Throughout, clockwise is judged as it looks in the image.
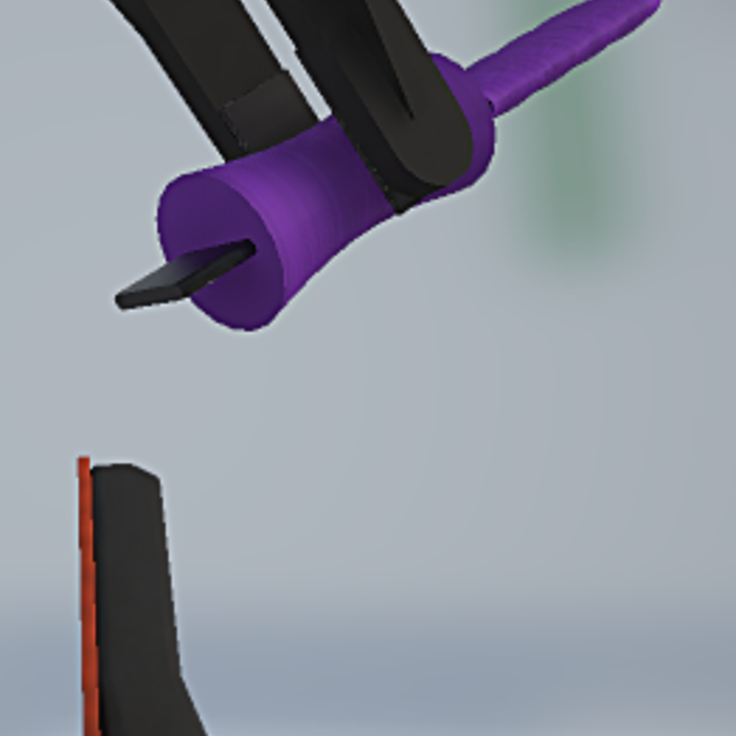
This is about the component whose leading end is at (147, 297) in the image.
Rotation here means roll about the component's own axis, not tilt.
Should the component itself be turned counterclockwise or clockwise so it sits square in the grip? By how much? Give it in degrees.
counterclockwise, 11 degrees
